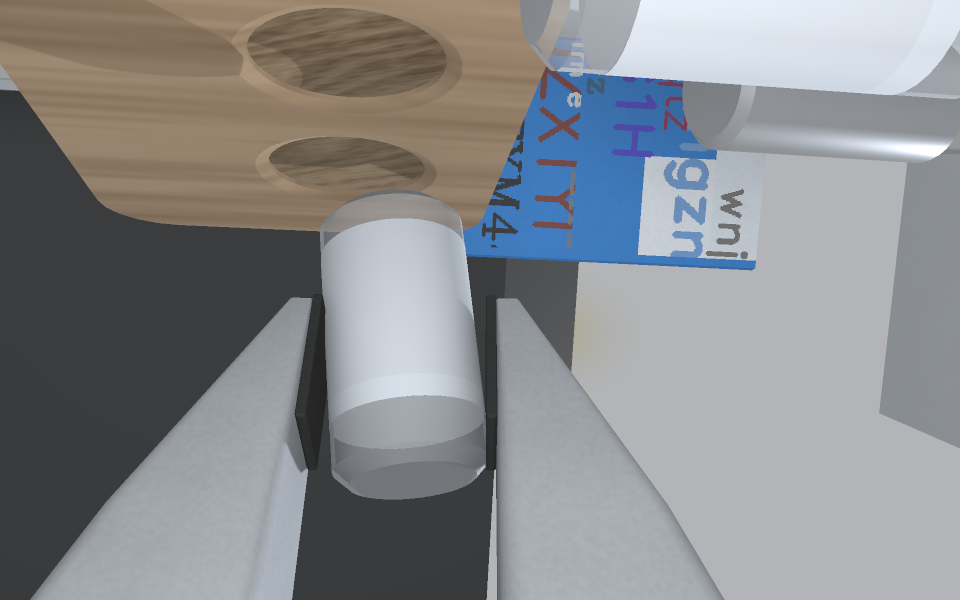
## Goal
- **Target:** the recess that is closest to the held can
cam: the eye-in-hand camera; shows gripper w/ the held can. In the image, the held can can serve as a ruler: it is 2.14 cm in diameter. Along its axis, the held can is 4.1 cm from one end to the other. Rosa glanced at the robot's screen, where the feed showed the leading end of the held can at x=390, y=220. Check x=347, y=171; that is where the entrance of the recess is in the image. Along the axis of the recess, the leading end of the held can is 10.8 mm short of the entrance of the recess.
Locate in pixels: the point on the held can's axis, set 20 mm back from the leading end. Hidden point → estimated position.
x=400, y=340
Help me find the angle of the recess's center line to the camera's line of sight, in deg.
69
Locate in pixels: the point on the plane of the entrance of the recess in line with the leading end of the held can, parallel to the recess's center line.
x=392, y=153
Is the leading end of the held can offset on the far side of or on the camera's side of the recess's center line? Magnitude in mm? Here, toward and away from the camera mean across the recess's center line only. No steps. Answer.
9 mm to the camera's side
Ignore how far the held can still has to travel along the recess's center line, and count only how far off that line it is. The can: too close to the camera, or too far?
Too close
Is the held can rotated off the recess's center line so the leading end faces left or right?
left
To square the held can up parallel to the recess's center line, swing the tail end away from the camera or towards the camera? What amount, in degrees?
13° away
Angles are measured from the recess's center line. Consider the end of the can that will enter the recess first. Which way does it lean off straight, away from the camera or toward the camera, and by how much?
Away from the camera, 13°
